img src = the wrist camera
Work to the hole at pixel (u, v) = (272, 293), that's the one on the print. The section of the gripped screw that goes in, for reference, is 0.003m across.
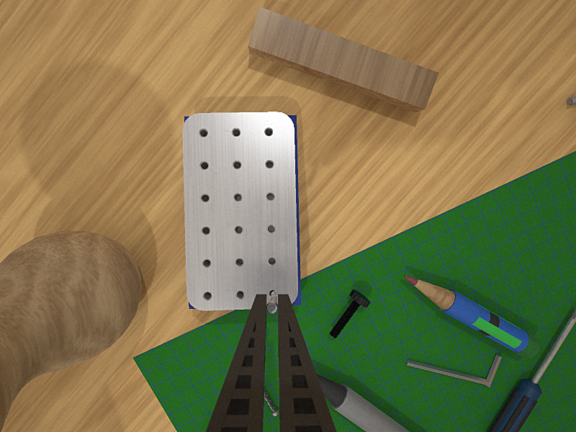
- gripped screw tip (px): (274, 293)
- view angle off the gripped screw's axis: 14 degrees
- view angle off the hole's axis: 12 degrees
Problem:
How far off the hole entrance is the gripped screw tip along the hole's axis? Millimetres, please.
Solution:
Can't tell exactly when looking along the axis: probably 29 to 51 mm. A side view would help.
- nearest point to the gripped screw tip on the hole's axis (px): (272, 314)
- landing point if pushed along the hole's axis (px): (274, 277)
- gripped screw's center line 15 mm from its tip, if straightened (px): (274, 301)
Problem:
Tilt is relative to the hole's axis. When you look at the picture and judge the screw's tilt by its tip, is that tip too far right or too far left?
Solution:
The tip is too far right.
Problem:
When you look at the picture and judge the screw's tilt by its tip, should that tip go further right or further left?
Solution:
The tip should go further left.
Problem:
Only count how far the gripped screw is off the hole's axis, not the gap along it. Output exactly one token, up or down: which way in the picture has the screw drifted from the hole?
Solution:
up
